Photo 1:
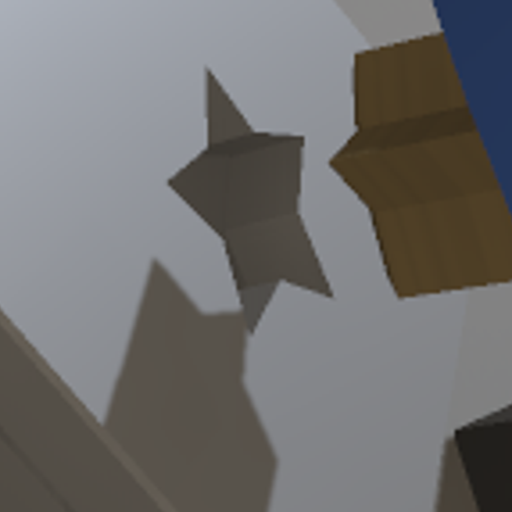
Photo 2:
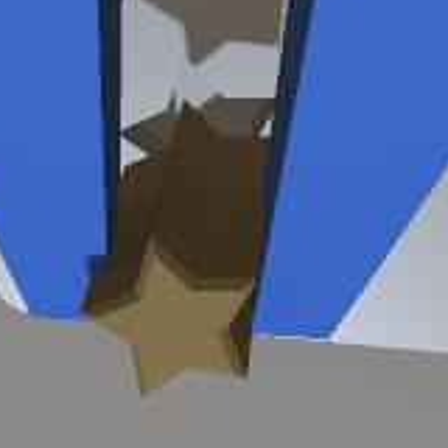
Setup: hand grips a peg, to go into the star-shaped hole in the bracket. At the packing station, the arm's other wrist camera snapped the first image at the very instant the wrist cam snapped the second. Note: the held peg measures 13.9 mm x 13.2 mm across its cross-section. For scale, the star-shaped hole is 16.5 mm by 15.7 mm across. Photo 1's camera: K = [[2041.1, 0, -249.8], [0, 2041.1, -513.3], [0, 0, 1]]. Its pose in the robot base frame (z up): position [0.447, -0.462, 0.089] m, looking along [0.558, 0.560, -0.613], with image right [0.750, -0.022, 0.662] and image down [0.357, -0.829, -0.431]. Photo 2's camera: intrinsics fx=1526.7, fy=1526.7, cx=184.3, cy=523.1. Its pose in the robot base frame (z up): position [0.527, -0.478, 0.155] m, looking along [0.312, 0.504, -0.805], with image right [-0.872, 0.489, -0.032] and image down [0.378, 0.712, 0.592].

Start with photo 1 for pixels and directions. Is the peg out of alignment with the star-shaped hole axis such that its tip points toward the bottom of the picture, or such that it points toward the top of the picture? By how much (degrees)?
Up, 3 deg
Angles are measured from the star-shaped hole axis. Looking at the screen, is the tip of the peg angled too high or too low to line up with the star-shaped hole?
Too high
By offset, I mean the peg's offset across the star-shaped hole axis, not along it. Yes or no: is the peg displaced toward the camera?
Yes
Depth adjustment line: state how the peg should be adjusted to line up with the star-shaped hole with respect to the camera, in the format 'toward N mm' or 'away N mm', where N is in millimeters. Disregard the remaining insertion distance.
away 1 mm
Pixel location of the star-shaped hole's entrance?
[253, 201]
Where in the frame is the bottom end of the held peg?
[386, 179]
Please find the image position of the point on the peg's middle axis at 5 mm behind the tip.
[462, 164]
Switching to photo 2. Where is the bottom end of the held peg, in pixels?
[203, 171]
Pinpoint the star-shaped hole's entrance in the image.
[203, 141]
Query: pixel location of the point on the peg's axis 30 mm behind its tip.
[174, 323]
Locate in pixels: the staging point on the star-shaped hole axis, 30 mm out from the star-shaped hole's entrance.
[196, 284]
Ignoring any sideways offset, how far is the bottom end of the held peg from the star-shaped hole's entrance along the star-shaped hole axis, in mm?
10 mm
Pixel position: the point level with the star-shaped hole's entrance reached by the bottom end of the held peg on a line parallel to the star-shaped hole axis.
[206, 129]
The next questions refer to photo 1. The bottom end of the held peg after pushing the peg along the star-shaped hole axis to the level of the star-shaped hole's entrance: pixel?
[248, 215]
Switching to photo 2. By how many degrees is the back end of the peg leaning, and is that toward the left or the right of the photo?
3°, toward the left.
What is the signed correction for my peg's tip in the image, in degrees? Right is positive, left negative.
-3°
